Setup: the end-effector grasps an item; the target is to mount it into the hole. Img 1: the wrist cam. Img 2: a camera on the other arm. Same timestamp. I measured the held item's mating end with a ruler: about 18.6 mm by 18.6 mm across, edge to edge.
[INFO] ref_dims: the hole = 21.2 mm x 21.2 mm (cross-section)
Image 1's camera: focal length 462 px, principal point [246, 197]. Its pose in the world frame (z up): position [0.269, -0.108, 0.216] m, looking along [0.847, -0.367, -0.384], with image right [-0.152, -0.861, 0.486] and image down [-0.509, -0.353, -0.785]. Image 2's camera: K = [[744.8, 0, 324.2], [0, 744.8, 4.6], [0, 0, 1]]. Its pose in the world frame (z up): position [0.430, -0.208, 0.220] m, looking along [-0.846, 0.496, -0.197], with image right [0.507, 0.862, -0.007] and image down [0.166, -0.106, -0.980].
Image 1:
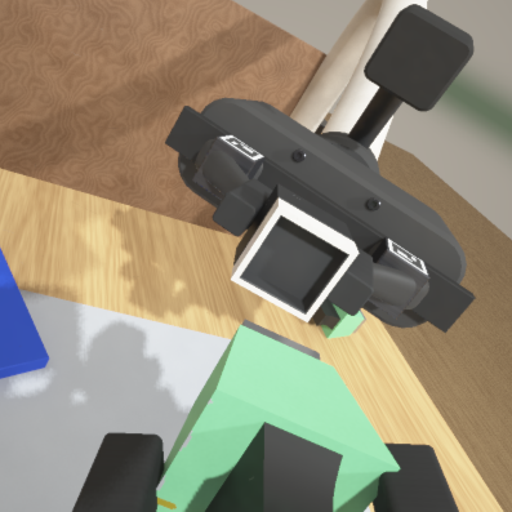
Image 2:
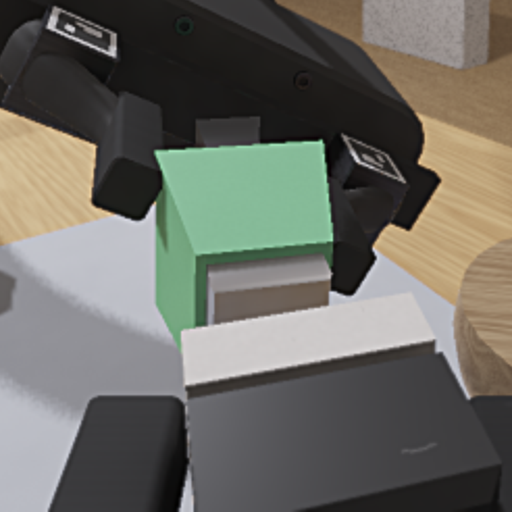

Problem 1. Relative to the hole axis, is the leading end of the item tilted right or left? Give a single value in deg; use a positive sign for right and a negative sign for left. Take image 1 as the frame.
-1
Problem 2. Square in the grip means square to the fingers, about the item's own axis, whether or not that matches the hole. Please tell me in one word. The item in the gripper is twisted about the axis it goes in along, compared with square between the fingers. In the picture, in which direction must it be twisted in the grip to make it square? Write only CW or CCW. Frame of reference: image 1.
CCW
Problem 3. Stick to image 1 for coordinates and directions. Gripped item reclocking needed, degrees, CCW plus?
+27°
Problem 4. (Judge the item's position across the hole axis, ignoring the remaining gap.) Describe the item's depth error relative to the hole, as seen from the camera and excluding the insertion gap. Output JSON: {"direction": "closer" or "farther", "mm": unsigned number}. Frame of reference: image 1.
{"direction": "farther", "mm": 11}
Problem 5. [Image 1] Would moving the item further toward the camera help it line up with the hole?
Yes
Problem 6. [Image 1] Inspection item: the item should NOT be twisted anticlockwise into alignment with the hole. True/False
True
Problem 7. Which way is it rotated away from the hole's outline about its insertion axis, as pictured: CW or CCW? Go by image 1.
CCW
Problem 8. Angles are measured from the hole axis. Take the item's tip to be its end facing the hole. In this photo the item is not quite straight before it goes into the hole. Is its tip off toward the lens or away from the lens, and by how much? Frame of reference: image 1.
Toward the lens, 2°
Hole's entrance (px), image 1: [293, 266]
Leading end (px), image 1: [263, 364]
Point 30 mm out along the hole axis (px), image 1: [300, 329]
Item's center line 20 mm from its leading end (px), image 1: [262, 435]
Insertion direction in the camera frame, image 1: [0.05, -0.30, 0.95]
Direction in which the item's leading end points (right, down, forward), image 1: [0.04, -0.33, 0.94]
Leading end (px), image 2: [271, 336]
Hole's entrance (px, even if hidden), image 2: [301, 404]
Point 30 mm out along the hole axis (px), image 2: [259, 247]
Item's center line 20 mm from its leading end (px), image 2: [249, 259]
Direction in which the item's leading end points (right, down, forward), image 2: [0.26, 0.27, -0.93]
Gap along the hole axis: 27 mm
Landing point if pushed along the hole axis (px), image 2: [309, 495]
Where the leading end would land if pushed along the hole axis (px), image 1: [264, 302]
